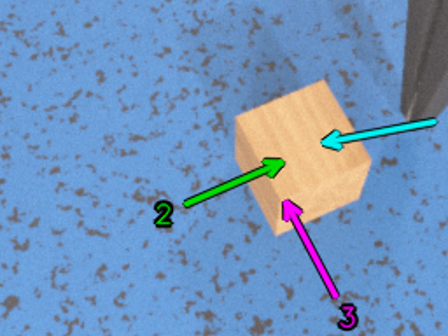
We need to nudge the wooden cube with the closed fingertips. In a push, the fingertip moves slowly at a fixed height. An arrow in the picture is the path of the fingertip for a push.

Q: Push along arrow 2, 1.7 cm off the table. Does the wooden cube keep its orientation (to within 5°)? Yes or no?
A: Yes
